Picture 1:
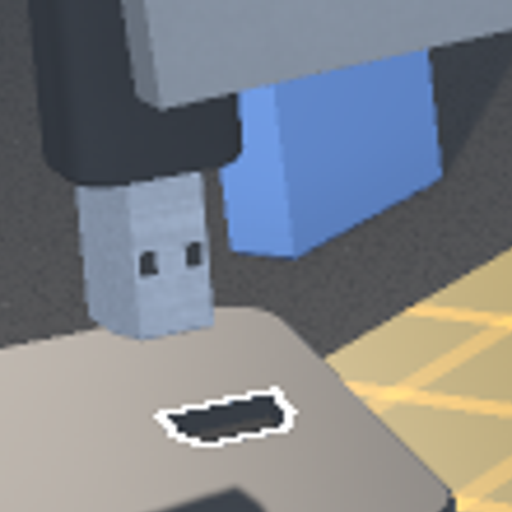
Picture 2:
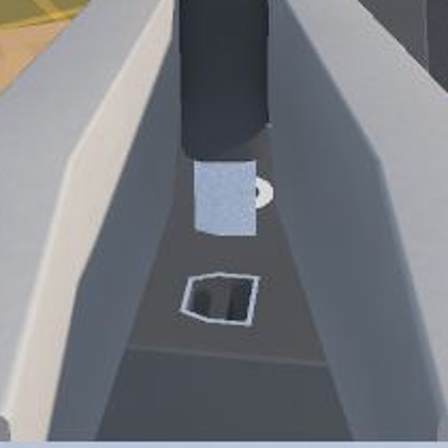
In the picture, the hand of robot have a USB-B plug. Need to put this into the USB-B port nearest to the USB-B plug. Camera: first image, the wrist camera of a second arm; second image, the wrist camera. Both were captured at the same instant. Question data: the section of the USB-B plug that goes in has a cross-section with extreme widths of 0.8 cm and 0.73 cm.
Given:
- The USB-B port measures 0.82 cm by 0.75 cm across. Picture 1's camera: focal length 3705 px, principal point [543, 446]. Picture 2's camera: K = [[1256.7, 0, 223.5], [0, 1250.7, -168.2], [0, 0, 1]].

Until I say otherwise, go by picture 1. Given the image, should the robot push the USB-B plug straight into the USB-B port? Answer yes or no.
No. Swing the USB-B plug's back end 3° left, pivoting on its tip. Roll it 8° clockwise, as seen from its back end. Move the USB-B plug 4.2 mm right and 0.8 mm to the far side. Then slide it straight in.

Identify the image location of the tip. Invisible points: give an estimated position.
[158, 321]

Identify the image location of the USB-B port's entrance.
[230, 420]

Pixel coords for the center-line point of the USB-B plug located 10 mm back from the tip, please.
[146, 189]

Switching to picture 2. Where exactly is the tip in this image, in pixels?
[225, 216]

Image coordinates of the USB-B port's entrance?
[219, 297]

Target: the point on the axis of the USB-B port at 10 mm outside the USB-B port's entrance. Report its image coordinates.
[219, 226]

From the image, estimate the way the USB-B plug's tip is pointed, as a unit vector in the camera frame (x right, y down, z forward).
[0.01, 0.94, 0.33]

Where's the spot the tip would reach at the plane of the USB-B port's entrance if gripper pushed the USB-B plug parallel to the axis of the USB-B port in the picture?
[225, 275]

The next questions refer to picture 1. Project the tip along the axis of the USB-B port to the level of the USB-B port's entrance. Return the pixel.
[174, 431]

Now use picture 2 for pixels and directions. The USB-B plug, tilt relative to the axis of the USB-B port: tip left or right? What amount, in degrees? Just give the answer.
0°
